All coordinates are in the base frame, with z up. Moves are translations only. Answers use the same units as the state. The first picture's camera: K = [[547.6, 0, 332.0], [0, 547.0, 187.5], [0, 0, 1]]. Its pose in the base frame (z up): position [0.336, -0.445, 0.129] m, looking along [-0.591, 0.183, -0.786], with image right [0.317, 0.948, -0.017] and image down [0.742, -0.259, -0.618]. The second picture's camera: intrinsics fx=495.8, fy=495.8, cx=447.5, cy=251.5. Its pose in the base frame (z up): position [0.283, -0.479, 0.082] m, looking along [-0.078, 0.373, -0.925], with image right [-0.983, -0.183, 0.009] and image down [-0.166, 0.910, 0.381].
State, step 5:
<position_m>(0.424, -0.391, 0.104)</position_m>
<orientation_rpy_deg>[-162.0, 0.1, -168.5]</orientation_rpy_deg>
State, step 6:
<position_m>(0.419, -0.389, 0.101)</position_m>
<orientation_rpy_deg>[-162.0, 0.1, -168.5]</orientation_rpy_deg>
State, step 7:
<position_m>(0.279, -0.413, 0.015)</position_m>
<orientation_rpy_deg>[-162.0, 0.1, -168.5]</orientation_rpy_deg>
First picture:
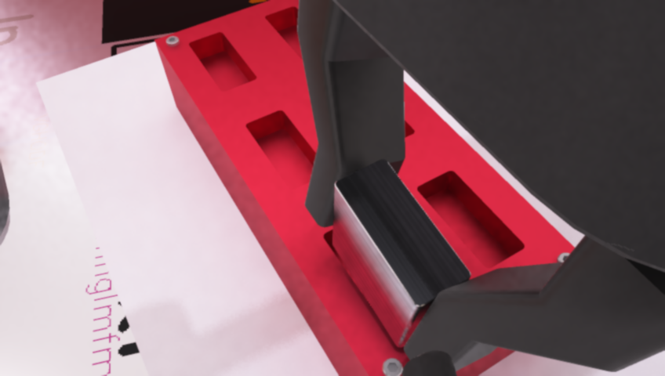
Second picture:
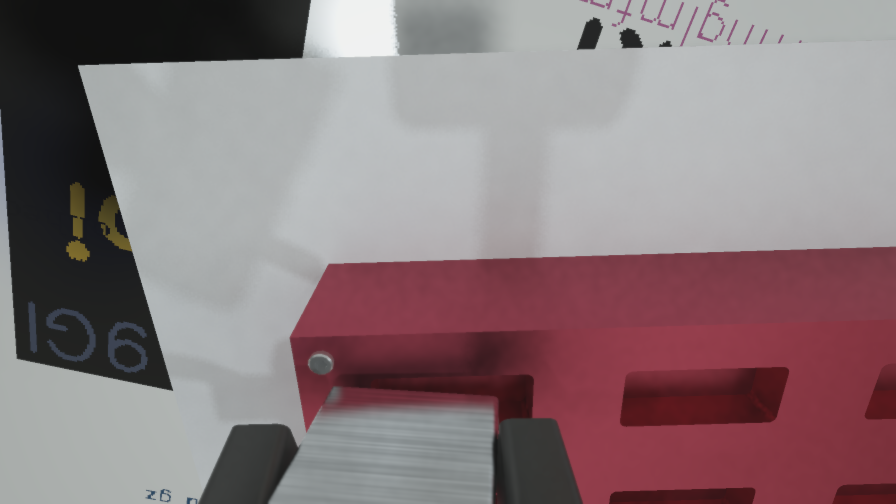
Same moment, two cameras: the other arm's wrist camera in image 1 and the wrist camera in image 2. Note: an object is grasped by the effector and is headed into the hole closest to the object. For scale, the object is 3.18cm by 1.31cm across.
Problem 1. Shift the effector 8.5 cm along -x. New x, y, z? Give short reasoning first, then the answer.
Now at (0.279, -0.413, 0.015)
Move by (-0.085, 0.000, 0.000)
x: 0.279 - 0.085 = 0.194
y: -0.413 + 0.000 = -0.413
z: 0.015 + 0.000 = 0.015
Final answer: (0.194, -0.413, 0.015)

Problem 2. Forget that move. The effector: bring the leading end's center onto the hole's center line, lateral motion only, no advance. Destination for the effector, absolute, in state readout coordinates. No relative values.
(0.271, -0.413, 0.015)

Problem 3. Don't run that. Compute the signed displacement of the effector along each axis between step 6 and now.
(-0.140, -0.024, -0.086)
